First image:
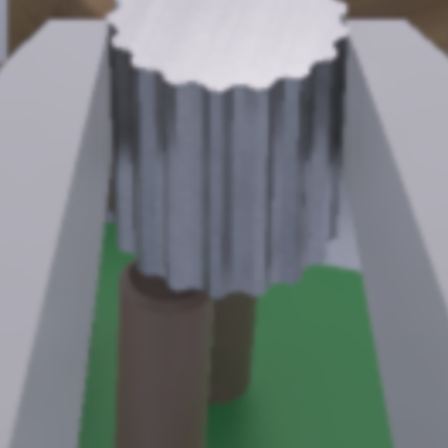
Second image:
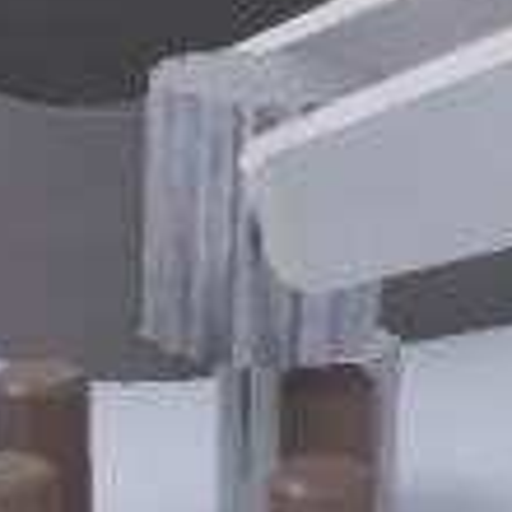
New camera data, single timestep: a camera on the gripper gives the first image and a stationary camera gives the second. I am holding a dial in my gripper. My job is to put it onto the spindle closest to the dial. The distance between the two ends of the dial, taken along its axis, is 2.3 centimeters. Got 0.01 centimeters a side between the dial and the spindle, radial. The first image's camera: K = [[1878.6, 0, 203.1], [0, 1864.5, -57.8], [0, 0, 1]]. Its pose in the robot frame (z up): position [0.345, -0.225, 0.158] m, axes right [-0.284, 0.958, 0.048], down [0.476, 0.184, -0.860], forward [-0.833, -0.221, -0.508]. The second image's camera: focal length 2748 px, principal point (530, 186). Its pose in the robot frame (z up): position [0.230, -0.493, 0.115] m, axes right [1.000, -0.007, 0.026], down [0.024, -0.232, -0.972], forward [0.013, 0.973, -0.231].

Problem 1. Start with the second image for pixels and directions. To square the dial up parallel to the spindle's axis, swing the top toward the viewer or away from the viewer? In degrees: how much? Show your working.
If it were straight, the dial would be seen about 74° from end-on
It's seen about 71° from end-on
Its top leans 74 - 71 = 3° toward the viewer, so its bottom points away from the viewer
So: away, 3°
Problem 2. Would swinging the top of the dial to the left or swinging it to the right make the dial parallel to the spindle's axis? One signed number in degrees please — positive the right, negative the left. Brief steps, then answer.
Bottom at (260, 330)
20 mm back along its center line: (269, 113)
If it were straight, that would be at (261, 111)
The difference has a component of 8.4 px to the right
At about 11.48 px/mm, that's 8.4 / 11.48 = 0.7 mm
Its top leans asin(0.7 / 20) = 2° that way, so its bottom points to the left
So: -2
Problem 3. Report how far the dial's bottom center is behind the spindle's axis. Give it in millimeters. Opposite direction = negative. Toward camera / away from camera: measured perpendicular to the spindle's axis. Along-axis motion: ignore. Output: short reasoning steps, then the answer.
The second image: bottom at (260, 330), spindle at (327, 374)
The first image: bottom at (226, 220), spindle at (167, 275)
Let g be the gap along the axis, d the offset away from the second image's camera, and s the offset to the right in the second image
s ≈ -5.9 mm
In the second image it looks 3.9 mm out along the axis: 0.95 g + 0.3 d = 3.9
In the first image it looks 5.3 mm across the axis (right is positive): 0.98 d - 0.2 s = 5.3
Solving: g = 2.8 mm, d = 4.2 mm
So: 4.2
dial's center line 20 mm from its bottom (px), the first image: (227, 48)
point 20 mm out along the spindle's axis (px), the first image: (176, 100)
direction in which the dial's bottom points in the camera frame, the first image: [0.00, 0.85, 0.53]
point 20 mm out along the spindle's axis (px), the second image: (329, 153)
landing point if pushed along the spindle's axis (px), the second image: (260, 360)
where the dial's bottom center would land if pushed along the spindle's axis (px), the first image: (224, 243)
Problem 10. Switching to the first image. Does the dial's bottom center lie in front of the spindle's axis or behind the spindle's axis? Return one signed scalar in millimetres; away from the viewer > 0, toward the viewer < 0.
5.1
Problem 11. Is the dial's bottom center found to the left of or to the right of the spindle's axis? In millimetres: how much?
right, 5.2 mm
